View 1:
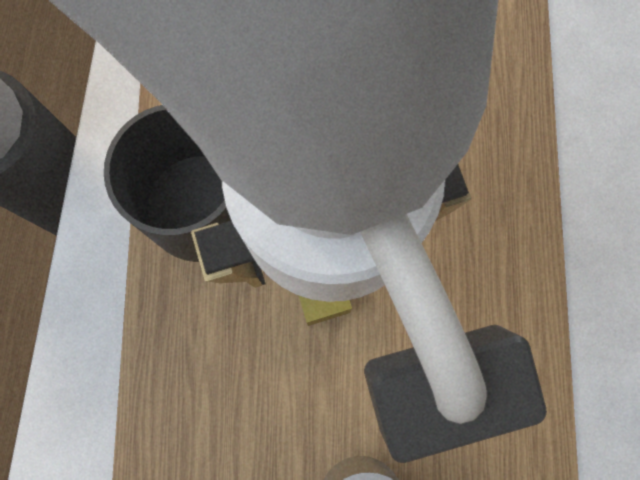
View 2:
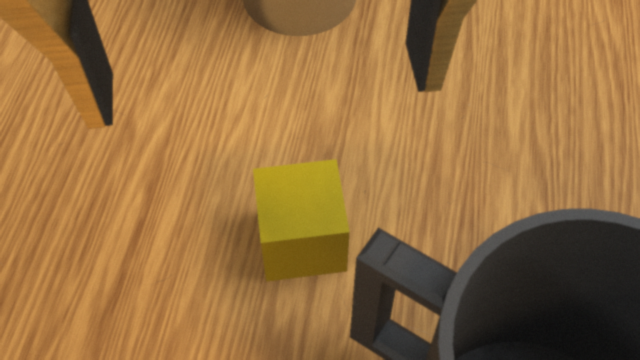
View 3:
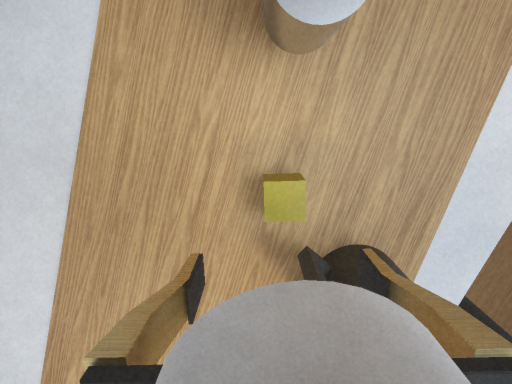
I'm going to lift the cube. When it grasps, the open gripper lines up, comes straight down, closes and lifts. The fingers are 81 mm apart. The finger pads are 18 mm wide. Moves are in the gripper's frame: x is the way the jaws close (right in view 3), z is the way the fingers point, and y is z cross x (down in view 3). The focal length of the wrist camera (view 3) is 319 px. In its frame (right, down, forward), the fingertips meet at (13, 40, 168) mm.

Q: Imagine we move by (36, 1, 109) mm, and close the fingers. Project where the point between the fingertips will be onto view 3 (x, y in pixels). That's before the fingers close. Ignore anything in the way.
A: (313, 208)

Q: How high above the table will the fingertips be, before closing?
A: 7 mm

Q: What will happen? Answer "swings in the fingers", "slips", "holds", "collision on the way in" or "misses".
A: collision on the way in

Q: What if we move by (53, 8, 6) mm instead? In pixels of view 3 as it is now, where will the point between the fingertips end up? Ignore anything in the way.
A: (376, 272)

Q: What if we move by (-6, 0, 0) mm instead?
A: (269, 267)

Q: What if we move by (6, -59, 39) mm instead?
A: (285, 147)

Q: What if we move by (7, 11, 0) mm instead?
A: (293, 285)
